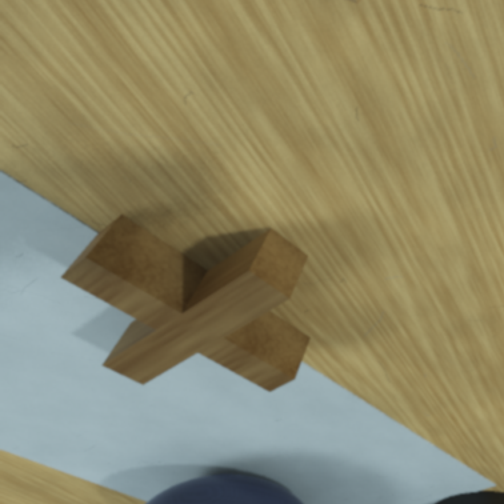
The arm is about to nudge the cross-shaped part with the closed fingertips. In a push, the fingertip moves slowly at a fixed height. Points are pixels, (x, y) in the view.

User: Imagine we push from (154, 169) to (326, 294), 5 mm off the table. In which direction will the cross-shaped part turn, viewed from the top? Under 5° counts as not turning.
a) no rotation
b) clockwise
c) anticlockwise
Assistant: b

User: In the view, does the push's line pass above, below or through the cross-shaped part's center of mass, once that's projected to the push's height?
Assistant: Above it

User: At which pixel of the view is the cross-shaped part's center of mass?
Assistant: (202, 311)

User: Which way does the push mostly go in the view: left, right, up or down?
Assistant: right
